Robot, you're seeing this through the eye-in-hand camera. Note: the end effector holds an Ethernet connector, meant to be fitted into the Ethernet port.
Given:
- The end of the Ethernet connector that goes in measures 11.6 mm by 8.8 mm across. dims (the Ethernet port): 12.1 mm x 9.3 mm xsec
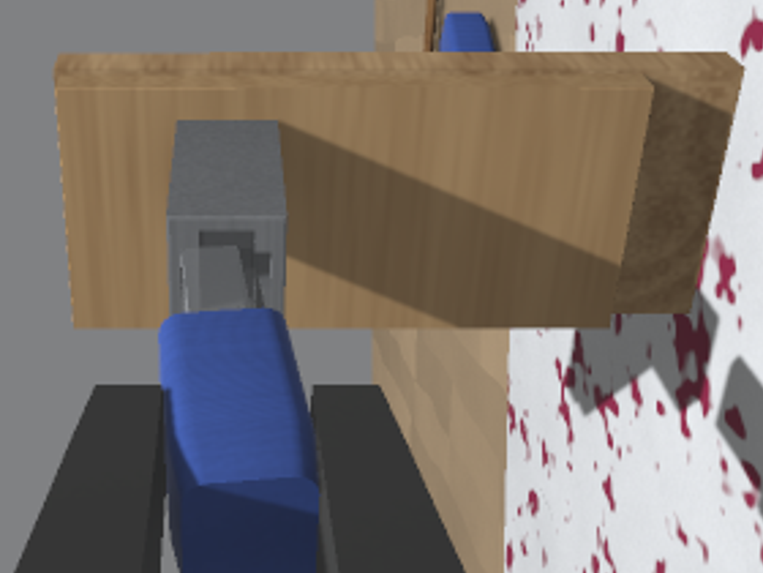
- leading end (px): [209, 287]
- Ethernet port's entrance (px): [226, 270]

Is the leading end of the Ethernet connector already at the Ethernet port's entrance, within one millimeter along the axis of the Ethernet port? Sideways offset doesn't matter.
no
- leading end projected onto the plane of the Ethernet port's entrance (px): [210, 245]

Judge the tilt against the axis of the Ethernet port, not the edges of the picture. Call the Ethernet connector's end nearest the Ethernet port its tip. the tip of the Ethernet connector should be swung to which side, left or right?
right

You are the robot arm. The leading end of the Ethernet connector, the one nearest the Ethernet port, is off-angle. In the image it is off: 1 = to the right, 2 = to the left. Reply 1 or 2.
2
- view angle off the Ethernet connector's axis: 35 deg

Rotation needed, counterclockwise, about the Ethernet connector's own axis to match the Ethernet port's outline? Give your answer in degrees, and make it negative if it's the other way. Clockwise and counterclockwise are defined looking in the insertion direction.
0

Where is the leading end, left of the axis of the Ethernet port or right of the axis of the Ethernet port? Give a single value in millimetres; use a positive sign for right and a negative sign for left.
-2.1

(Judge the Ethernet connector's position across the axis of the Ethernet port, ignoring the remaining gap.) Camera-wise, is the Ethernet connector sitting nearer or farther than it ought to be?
nearer
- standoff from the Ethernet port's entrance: 9.3 mm
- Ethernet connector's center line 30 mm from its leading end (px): [238, 470]
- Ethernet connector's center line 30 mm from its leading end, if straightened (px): [204, 470]
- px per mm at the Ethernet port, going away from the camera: 6.6
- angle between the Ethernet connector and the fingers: 6 deg
